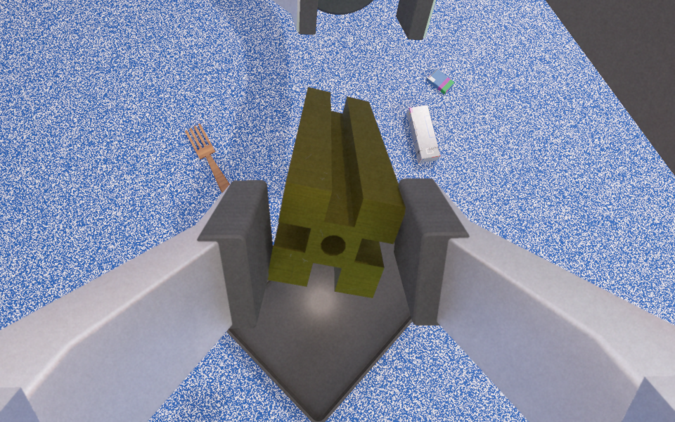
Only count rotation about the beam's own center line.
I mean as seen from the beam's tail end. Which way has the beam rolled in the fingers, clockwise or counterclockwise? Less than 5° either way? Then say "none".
clockwise
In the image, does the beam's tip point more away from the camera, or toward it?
away
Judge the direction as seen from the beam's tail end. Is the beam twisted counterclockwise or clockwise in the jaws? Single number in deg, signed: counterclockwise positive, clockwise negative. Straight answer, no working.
-14
